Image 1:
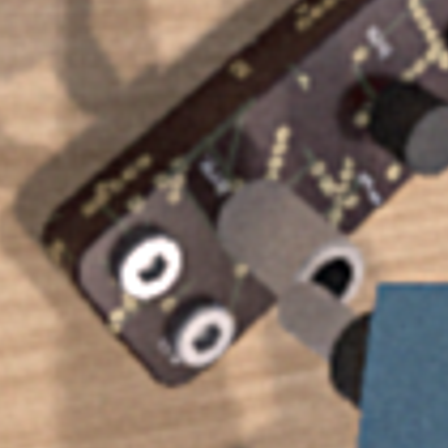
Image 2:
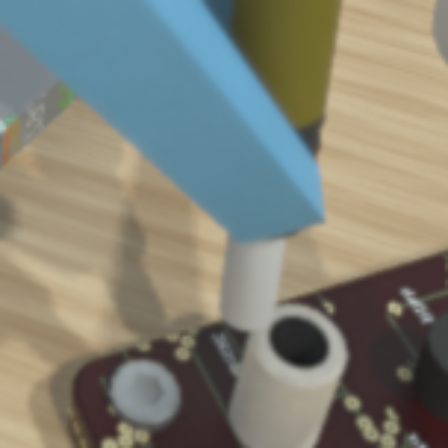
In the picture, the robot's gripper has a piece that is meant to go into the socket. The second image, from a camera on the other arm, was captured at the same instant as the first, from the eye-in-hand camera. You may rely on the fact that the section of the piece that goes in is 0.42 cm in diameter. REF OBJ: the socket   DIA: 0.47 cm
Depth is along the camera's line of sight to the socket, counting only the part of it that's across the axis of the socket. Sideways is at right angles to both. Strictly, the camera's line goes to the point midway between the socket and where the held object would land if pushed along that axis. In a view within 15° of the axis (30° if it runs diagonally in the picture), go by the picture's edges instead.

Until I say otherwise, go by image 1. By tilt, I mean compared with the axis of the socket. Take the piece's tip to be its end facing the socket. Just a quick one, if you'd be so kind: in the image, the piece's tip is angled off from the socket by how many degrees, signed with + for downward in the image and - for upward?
+4°

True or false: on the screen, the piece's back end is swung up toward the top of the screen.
True

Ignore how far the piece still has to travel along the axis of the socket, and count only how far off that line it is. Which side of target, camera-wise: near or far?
Near.

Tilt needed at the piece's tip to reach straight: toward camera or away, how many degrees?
Toward, 11°

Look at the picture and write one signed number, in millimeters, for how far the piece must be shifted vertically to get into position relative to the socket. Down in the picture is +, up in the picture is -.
-3 mm

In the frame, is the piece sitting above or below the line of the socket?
Below
